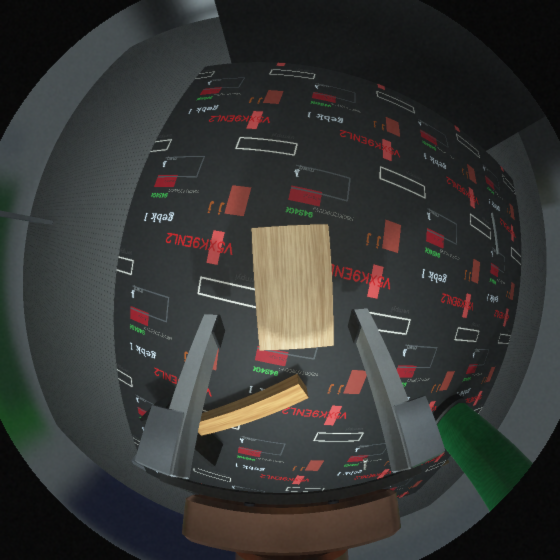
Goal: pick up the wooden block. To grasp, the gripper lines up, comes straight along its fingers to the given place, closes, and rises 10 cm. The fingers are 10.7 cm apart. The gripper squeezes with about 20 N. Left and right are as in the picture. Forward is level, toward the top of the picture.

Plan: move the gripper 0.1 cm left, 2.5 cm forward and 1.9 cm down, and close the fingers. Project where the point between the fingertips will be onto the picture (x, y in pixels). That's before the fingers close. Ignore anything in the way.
(285, 289)

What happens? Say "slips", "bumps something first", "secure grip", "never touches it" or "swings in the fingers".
secure grip

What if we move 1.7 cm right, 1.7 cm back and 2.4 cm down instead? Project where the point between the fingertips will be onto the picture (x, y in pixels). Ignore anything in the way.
(303, 332)

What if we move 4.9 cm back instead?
(285, 373)

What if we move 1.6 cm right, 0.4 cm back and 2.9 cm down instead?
(302, 318)

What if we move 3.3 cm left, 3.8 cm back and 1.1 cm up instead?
(245, 367)

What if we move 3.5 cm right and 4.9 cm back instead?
(324, 372)
